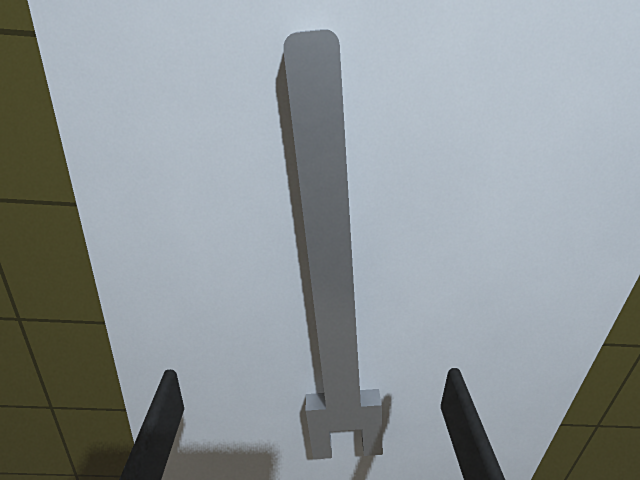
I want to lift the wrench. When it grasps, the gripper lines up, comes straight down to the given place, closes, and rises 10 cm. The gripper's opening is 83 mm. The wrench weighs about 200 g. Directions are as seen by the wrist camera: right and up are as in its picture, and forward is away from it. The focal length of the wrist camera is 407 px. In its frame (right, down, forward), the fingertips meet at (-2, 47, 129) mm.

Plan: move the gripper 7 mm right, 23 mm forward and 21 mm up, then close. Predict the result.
It's held firmly, and lifts cleanly.

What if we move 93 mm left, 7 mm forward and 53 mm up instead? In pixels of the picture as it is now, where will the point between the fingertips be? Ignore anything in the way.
(36, 222)

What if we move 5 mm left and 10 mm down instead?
(297, 419)

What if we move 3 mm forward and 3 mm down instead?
(313, 394)

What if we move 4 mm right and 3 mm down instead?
(327, 398)
